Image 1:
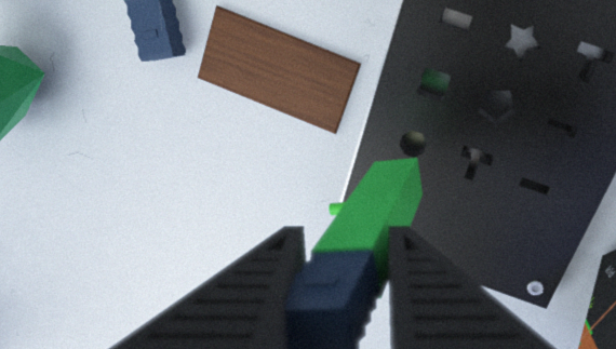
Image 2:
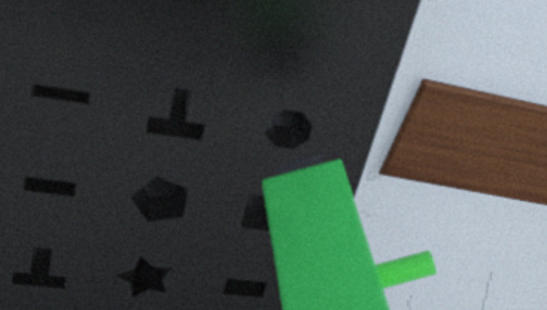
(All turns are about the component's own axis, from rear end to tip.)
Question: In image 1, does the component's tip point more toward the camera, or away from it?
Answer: away
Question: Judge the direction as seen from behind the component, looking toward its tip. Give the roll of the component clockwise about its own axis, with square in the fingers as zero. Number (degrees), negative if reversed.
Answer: -9
